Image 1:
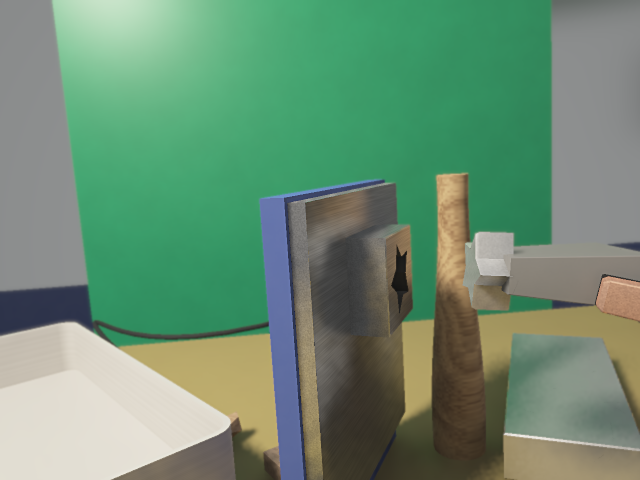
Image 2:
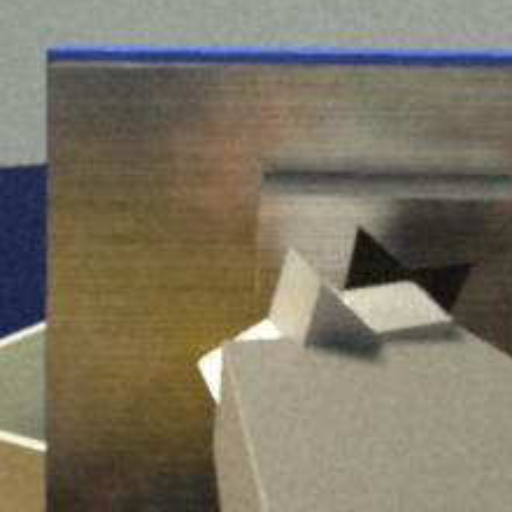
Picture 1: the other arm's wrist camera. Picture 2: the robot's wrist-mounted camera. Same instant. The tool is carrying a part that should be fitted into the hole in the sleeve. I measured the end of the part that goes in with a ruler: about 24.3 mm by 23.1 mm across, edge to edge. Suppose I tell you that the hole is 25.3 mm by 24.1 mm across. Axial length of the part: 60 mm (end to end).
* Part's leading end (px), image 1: (470, 268)
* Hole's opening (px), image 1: (400, 277)
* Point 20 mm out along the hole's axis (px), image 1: (458, 278)
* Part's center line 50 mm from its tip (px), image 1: (631, 274)
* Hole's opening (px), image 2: (389, 322)
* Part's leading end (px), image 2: (314, 350)
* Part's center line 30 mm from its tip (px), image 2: (423, 501)
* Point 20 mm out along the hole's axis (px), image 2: (393, 381)
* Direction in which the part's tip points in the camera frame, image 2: [-0.35, -0.13, 0.93]
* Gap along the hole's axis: 25.0 mm
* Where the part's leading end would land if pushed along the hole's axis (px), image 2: (322, 281)
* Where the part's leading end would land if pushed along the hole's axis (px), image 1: (393, 267)
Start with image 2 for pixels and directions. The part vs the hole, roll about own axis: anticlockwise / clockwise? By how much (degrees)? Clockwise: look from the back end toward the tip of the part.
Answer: Clockwise, 4°
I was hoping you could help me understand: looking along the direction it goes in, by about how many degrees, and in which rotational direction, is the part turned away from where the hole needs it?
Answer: 4° clockwise
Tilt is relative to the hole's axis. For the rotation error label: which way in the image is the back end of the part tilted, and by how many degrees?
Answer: Right, 20°
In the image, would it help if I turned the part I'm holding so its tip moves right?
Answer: Yes
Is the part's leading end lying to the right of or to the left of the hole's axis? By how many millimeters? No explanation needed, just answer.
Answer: Left, 8.7 mm
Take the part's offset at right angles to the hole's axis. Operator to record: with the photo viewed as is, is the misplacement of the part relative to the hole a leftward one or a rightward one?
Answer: Leftward
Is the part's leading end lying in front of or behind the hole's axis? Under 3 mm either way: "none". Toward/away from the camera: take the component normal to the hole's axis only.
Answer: In front
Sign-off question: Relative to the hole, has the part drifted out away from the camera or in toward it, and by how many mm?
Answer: In toward the camera, 5.1 mm
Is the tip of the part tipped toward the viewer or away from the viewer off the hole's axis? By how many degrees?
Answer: Toward, 5°
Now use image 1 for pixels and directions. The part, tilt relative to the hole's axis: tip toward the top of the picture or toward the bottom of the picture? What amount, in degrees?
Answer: Up, 1°
